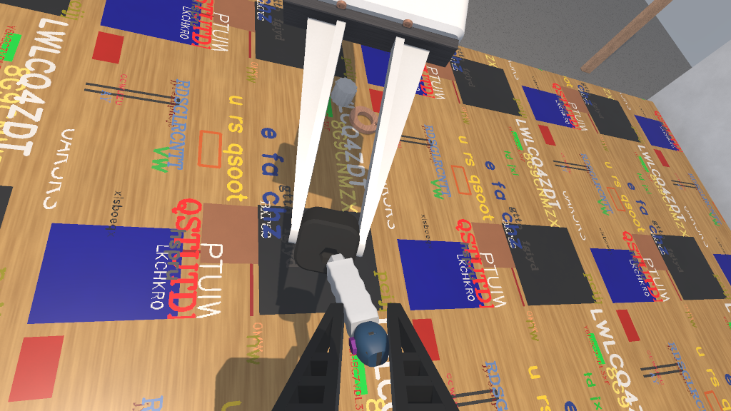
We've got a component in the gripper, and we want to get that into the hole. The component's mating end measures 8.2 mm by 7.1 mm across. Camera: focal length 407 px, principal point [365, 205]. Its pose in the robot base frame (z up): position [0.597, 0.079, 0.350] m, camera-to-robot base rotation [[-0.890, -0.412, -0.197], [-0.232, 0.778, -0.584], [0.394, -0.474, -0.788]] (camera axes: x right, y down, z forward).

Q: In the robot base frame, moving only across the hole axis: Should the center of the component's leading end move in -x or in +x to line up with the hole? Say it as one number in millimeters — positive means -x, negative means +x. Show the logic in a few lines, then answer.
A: Move right ≈ -3.1 mm, along [-0.93, -0.22, 0.30]
Move away from the camera ≈ 1.5 mm, along [-0.37, 0.54, -0.75]
x: -3.1 × -0.93 + 1.5 × -0.37 = 2.3 mm
Answer: -2.3
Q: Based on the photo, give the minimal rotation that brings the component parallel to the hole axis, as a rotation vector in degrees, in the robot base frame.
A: [3, 12, -16]
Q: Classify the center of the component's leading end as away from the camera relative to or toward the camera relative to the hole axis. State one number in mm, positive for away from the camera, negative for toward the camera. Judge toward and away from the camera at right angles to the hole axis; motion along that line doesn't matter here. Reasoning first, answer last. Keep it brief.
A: Tip at [336, 260], hole at [329, 256]
Gap along the axis ≈ 6.3 mm
Pushed straight in, it lands at [336, 253]
Its miss has a component of 3.1 px toward the camera
Scale that way ≈ 2.09 px/mm
Offset = 3.1 / 2.09 = 1.5 mm
Answer: -1.5
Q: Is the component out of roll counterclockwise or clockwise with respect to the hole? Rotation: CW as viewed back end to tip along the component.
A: Counterclockwise
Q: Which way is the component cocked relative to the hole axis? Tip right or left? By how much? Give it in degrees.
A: 17° left
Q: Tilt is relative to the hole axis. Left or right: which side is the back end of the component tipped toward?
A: Right
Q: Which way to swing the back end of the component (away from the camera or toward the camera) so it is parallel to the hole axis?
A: Toward
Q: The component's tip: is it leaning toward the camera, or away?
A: toward
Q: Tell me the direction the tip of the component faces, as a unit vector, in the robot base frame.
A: [0.34, -0.79, -0.51]
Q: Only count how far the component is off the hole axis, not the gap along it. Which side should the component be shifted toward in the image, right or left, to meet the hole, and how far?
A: Left, 3.1 mm
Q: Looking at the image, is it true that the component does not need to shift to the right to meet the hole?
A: Yes
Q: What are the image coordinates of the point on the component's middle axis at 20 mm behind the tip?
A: [350, 294]
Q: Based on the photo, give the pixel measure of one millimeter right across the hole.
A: 2.3
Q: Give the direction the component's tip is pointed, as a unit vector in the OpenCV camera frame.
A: [-0.32, -0.51, 0.80]
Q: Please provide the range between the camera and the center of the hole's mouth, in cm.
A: 17.6 cm
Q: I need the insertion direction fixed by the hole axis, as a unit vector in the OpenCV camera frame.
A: [-0.04, -0.35, 0.93]
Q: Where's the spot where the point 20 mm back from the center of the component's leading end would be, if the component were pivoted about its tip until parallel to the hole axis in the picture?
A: [335, 287]
